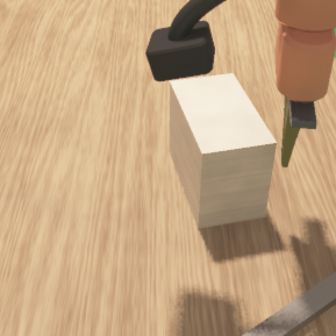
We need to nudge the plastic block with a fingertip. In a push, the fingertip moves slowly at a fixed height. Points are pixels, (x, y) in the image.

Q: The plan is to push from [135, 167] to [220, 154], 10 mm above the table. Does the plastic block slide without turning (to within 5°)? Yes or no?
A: No

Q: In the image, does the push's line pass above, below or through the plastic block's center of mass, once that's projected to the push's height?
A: Above it

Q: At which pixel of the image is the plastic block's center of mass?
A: [216, 147]

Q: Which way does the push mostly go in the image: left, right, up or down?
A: right
